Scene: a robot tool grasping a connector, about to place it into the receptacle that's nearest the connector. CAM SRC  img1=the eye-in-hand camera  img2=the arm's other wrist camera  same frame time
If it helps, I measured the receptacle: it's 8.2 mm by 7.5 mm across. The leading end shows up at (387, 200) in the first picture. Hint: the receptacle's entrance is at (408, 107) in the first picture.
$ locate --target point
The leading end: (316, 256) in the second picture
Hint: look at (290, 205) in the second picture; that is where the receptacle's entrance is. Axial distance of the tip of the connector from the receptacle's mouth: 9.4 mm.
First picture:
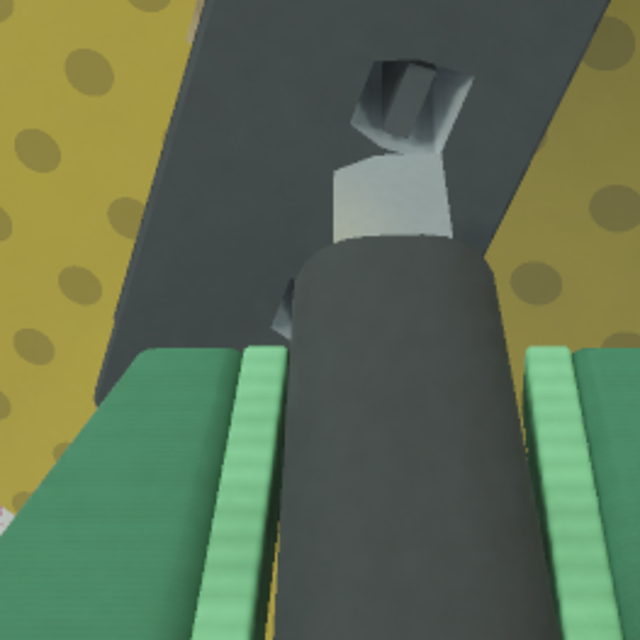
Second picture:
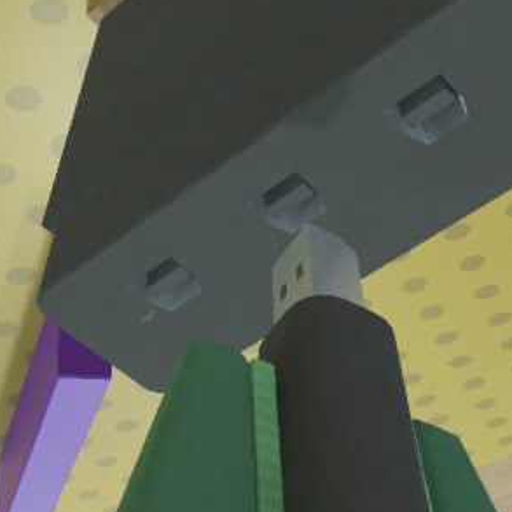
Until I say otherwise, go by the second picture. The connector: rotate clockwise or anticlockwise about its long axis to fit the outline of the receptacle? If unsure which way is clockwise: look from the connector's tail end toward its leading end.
Clockwise
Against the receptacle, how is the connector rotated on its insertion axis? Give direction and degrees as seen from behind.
Anticlockwise 19.7°
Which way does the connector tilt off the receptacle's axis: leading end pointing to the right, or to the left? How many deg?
1.3° right
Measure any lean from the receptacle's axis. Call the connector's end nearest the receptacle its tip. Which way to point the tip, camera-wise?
Toward the camera.
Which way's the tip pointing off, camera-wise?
Away from the camera.
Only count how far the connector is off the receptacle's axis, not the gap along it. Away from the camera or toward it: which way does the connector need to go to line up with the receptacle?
away
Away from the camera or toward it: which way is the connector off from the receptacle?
toward
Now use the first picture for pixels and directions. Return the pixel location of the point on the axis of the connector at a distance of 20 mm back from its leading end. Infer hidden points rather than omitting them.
(400, 416)
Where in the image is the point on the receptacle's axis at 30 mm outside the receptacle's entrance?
(416, 393)
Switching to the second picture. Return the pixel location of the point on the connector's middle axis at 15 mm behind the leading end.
(327, 368)
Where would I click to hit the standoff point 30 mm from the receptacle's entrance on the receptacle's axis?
(312, 432)
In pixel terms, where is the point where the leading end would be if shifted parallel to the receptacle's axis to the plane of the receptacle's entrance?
(309, 199)
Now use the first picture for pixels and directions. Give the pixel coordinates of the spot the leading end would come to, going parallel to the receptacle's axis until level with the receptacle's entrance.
(388, 130)
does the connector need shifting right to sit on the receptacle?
yes
